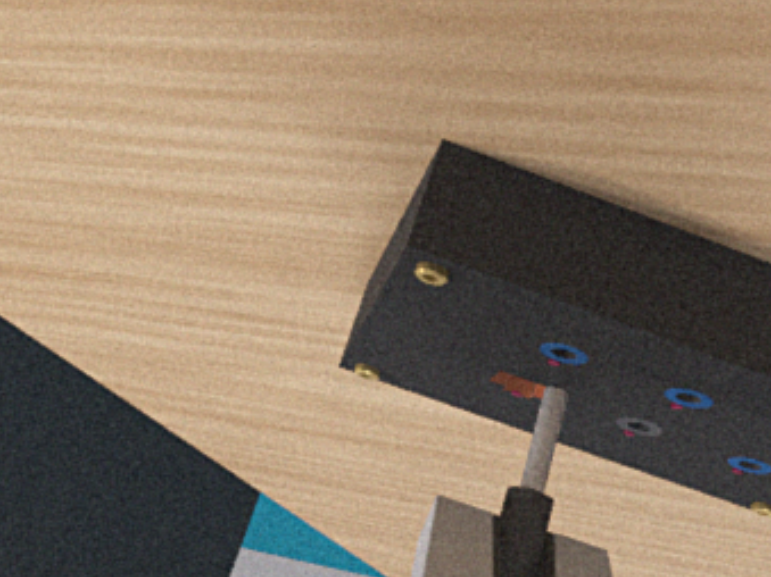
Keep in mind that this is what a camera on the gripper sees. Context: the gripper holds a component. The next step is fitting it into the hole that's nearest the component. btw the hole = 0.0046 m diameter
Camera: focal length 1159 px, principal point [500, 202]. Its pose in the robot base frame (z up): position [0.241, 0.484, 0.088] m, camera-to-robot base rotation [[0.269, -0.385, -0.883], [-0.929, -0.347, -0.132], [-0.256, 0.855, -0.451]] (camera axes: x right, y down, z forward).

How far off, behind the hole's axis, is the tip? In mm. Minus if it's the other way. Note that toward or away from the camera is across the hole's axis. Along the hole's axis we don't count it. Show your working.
Tip at [557, 388], hole at [563, 353]
Gap along the axis ≈ 7.1 mm
Pushed straight in, it lands at [567, 349]
Its miss has a component of 5.2 px toward the viewer
Scale that way ≈ 2.11 px/mm
Offset = 5.2 / 2.11 = 2.5 mm
Final answer: -2.5
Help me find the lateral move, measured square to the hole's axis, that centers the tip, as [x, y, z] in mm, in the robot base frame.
[-2.5, -0.2, 0.0]
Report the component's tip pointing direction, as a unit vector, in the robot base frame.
[0.00, 0.00, -1.00]
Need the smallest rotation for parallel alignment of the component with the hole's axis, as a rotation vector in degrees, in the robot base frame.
[0, 0, 0]
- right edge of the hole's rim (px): [576, 357]
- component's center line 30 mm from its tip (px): [511, 571]
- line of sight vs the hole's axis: 70°
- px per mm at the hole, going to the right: 6.0
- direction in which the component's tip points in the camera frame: [0.26, -0.86, 0.45]
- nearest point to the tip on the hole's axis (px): [553, 392]
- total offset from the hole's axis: 2.5 mm
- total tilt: 0°
